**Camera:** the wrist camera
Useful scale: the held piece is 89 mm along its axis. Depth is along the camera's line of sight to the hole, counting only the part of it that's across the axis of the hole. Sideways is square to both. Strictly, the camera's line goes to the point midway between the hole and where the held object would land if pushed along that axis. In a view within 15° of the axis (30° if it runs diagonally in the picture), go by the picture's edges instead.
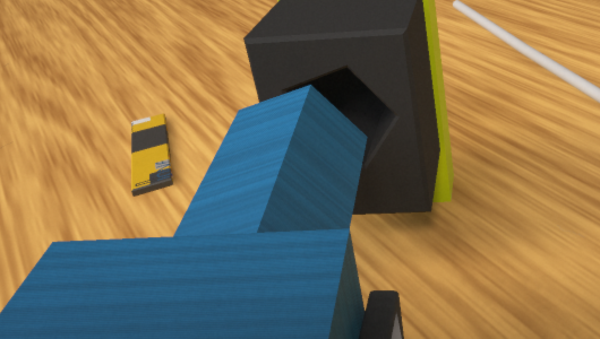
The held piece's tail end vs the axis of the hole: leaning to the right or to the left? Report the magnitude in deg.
right, 5°
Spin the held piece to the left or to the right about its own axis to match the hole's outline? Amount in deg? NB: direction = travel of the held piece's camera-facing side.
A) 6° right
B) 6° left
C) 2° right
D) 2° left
D
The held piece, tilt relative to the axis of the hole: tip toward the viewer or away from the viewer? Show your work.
Tip at (300, 139)
50 mm back along its center line: (251, 283)
If it were straight, that would be at (233, 267)
The difference has a component of 8.8 px away from the viewer
At about 3.61 px/mm, that's 8.8 / 3.61 = 2.4 mm
Its tail end leans asin(2.4 / 50) = 3° that way, so its tip points toward the viewer
Final answer: toward
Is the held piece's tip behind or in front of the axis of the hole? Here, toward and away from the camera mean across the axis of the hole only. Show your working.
Tip at (300, 139), hole at (337, 120)
Gap along the axis ≈ 25.0 mm
Pushed straight in, it lands at (323, 98)
Its miss has a component of 13.8 px toward the viewer
Scale that way ≈ 2.76 px/mm
Offset = 13.8 / 2.76 = 5.0 mm
Final answer: in front
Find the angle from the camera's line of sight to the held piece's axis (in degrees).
38°
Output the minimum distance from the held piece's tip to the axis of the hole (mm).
8.7 mm
